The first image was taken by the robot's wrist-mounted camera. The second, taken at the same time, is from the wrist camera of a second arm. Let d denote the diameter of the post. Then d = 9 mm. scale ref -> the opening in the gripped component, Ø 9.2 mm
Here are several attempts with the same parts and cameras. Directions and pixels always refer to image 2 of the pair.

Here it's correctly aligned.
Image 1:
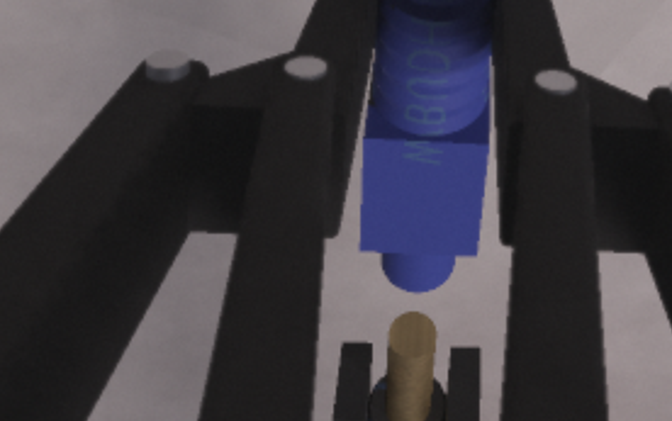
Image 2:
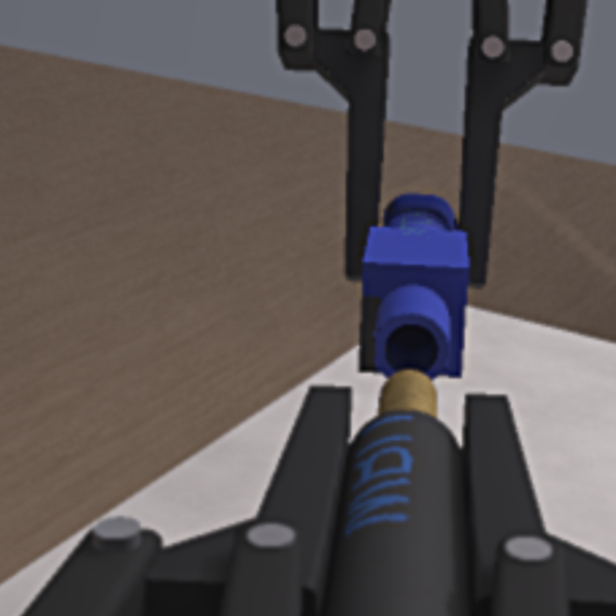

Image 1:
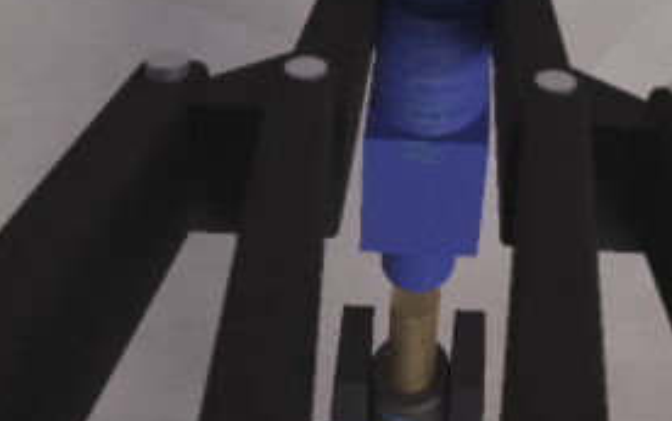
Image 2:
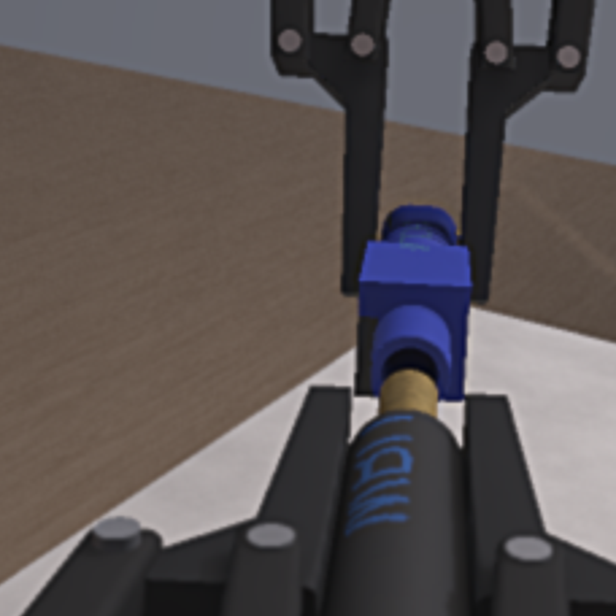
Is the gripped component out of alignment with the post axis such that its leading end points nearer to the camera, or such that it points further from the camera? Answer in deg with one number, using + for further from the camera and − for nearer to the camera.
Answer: 0.0
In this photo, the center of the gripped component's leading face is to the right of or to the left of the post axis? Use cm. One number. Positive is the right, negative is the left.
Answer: 0.0
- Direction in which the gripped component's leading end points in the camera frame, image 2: [0.01, 0.11, -0.99]
